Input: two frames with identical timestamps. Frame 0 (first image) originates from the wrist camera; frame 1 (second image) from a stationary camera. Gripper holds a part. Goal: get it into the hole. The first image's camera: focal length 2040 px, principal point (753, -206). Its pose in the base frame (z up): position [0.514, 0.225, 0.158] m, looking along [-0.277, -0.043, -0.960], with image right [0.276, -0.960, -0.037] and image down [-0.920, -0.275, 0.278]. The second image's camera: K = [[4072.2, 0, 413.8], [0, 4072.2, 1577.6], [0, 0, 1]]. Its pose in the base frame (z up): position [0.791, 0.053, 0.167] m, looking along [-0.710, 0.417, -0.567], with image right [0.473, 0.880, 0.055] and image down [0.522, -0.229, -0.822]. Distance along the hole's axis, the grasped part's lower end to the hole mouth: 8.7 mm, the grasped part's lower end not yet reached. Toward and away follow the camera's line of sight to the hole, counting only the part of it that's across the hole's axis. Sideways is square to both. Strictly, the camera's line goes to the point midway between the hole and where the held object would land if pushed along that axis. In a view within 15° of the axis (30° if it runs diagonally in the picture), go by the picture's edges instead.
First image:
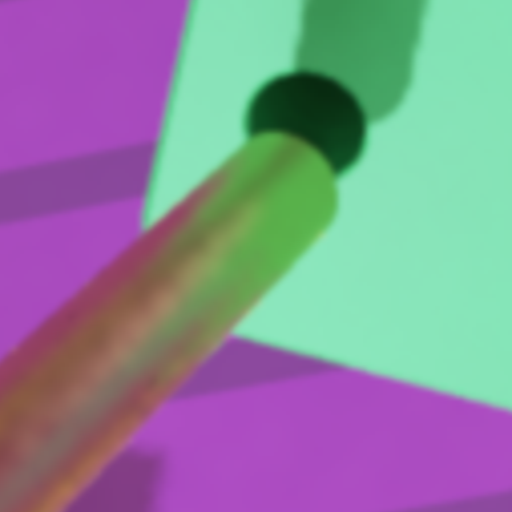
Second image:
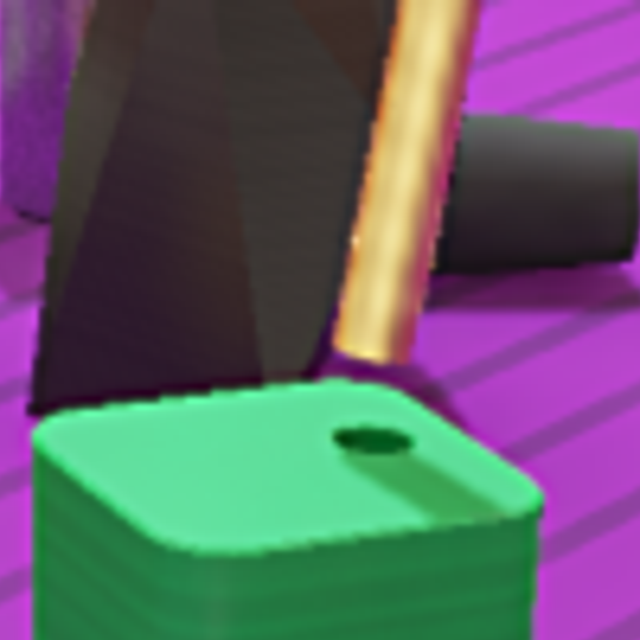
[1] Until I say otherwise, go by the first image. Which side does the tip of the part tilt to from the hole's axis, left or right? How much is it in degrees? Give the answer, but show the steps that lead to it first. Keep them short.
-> Tip at (282, 189)
20 mm back along its center line: (117, 349)
If it were straight, that would be at (188, 359)
The difference has a component of 66.3 px left
At about 18.43 px/mm, that's 66.3 / 18.43 = 3.6 mm
Its rear end leans asin(3.6 / 20) = 10° that way, so its tip points right
Answer: right, 10°

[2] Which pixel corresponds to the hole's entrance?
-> (305, 128)

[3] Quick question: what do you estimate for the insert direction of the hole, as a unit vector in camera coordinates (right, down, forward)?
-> [0.04, -0.28, 0.96]

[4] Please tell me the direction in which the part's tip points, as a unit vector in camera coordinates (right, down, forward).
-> [0.24, -0.26, 0.94]

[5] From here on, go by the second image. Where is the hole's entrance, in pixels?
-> (373, 438)

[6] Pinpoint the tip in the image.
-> (372, 351)

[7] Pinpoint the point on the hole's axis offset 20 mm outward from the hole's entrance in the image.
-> (383, 233)

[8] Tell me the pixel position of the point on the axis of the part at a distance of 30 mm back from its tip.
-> (436, 30)

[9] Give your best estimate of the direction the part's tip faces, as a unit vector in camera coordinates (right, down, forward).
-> [-0.21, 0.87, 0.44]

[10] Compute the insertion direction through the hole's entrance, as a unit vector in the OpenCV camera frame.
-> [-0.05, 0.82, 0.57]

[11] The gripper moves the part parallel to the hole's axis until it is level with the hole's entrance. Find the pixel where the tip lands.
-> (367, 439)

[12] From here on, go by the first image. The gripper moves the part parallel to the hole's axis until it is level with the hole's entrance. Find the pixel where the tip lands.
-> (315, 130)
